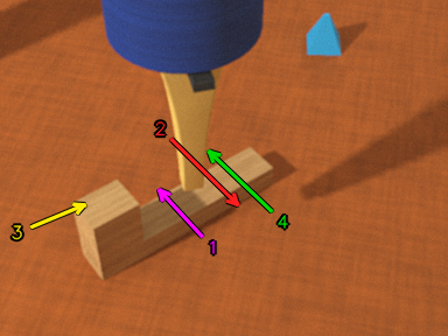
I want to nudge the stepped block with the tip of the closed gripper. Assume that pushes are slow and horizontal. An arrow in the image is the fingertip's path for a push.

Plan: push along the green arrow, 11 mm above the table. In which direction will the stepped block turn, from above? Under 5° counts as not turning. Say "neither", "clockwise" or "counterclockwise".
counterclockwise
